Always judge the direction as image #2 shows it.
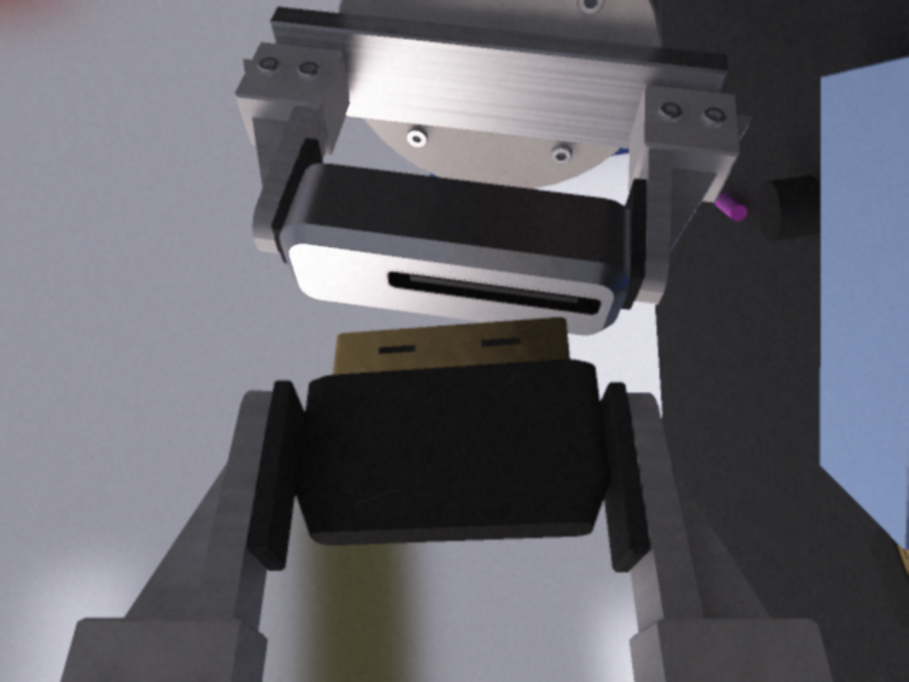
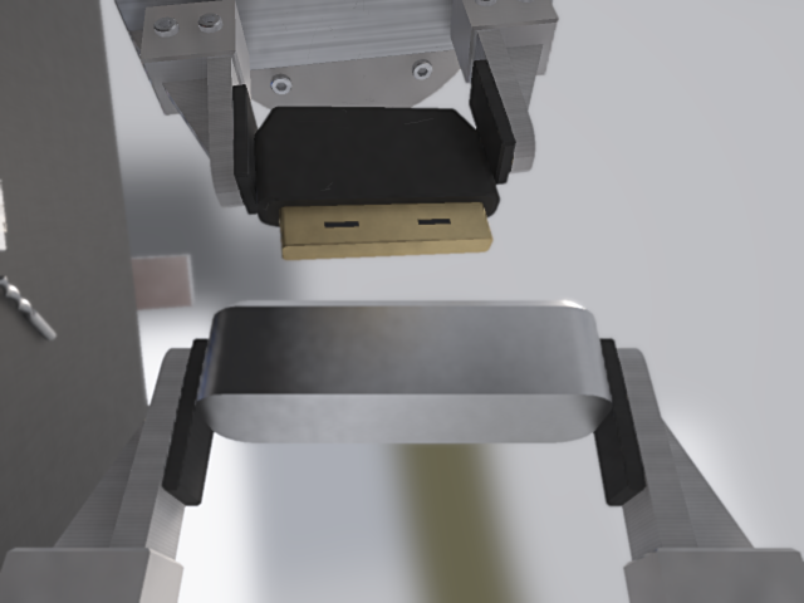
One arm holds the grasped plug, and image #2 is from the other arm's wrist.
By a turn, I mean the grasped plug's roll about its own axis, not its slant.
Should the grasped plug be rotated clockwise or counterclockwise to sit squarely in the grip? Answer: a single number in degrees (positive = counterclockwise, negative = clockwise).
8.4

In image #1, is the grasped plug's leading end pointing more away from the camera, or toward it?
Away
